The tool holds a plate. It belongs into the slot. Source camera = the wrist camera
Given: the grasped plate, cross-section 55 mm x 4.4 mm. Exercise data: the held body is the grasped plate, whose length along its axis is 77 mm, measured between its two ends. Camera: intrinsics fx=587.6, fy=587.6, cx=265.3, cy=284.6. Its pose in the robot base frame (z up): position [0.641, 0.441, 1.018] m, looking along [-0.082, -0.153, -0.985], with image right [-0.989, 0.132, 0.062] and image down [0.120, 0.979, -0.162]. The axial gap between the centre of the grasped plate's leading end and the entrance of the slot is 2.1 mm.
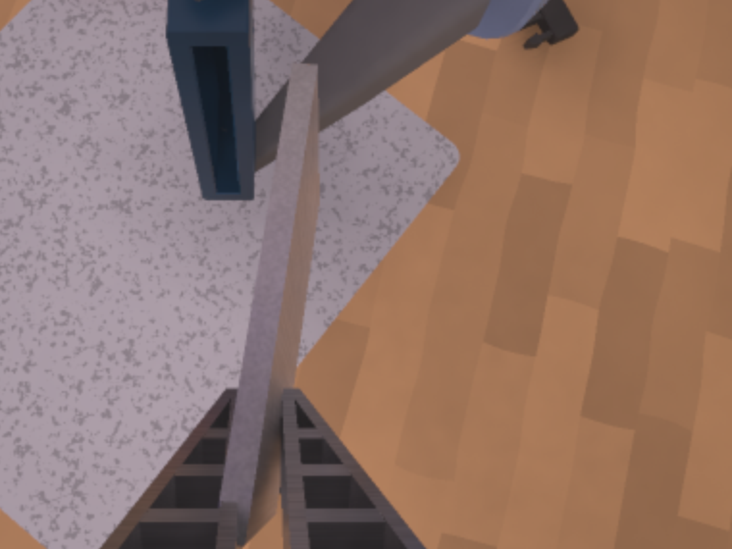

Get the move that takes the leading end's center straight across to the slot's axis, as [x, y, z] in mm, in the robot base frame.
[18.8, -2.6, -0.6]
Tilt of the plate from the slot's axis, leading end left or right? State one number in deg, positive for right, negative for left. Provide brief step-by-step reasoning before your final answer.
Leading end at (308, 146)
50 mm back along its center line: (274, 377)
If it were straight, that would be at (314, 380)
The difference has a component of 40.4 px left
At about 5.23 px/mm, that's 40.4 / 5.23 = 7.7 mm
Its rear end leans asin(7.7 / 50) = 9° that way, so its leading end points right
Answer: 9
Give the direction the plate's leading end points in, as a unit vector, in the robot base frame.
[-0.29, -0.95, -0.11]
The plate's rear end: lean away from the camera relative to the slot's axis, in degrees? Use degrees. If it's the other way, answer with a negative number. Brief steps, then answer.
If it were straight, the plate would be seen about 60° from end-on
It's seen about 60° from end-on
Its rear end leans 60 - 60 = 0°
Answer: 0
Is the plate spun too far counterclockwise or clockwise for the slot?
Counterclockwise
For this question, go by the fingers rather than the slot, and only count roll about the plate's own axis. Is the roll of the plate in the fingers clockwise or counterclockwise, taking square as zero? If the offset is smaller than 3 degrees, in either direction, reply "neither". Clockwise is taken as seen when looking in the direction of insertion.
counterclockwise
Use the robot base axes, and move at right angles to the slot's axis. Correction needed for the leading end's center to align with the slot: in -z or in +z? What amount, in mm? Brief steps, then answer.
Move right ≈ -19.0 mm, along [-0.99, 0.13, 0.06]
Move away from the camera ≈ -0.6 mm, along [-0.04, 0.13, -0.99]
z: -19.0 × 0.06 + -0.6 × -0.99 = -0.5 mm
Answer: -z, 0.5 mm
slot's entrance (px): (220, 136)
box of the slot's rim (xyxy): [191, 48, 239, 193]
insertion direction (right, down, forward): [0.00, -0.96, 0.29]
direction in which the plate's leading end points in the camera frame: [0.15, -0.95, 0.28]
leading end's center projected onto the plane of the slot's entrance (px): (308, 137)
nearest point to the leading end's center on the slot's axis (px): (220, 145)
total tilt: 9 degrees
